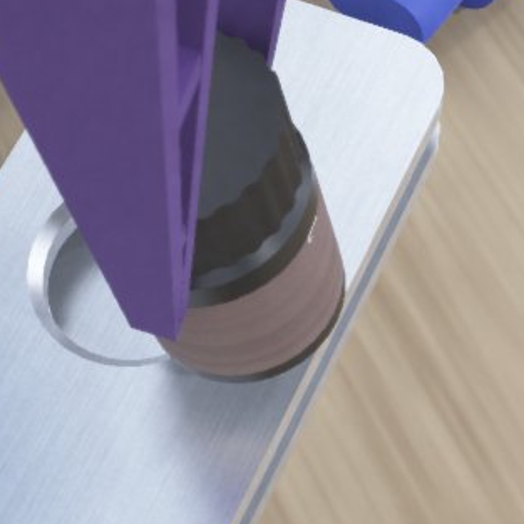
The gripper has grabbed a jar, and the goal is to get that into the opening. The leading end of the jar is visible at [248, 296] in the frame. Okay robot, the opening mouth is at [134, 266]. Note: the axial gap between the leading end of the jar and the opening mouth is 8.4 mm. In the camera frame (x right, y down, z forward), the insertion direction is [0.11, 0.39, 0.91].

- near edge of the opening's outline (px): [156, 351]
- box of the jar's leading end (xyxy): [165, 221, 334, 376]
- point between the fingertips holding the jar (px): [201, 207]
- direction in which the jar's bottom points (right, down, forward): [0.24, 0.41, 0.88]
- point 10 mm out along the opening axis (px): [124, 236]
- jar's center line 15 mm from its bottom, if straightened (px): [239, 249]
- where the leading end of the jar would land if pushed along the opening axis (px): [252, 320]
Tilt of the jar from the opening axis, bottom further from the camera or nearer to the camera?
nearer
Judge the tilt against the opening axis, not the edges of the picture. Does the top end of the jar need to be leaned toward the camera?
Yes
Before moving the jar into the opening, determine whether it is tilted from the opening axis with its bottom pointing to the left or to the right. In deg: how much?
7° right
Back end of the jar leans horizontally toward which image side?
Left
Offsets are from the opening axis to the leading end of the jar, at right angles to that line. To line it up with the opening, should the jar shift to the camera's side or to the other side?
the other side
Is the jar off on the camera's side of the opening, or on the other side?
the camera's side
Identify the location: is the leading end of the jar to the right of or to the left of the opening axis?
right
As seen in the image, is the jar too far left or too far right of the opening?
Too far right
